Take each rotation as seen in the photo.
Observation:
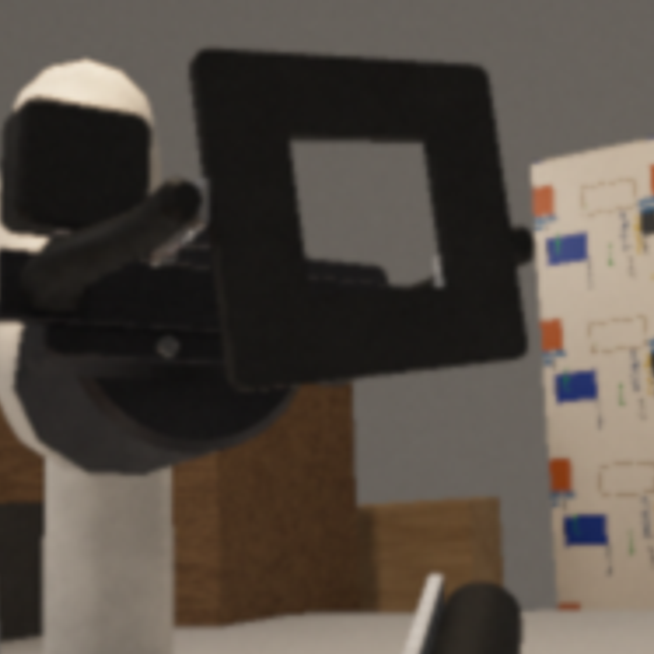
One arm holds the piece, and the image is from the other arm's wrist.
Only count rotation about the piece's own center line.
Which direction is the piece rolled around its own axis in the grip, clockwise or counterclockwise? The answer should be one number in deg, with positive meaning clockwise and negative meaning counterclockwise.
-8
